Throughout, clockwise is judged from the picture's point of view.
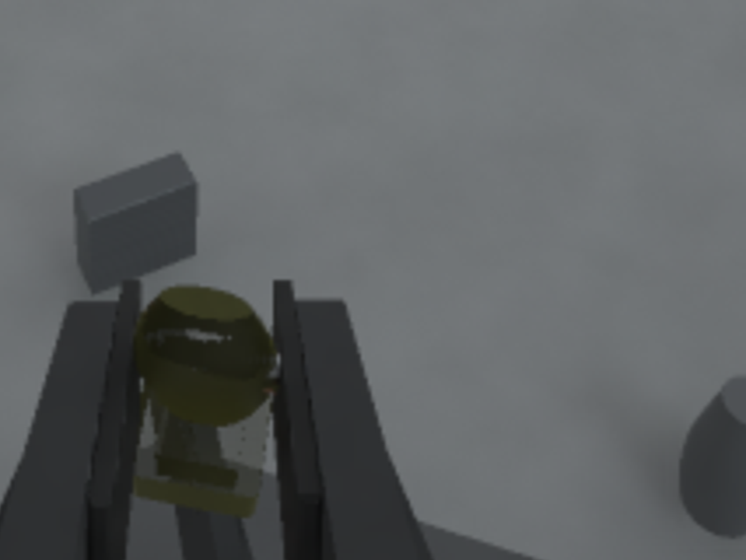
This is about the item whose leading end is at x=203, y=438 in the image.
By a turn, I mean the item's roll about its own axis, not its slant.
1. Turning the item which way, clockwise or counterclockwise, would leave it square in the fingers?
Counterclockwise
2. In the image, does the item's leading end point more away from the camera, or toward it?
Away
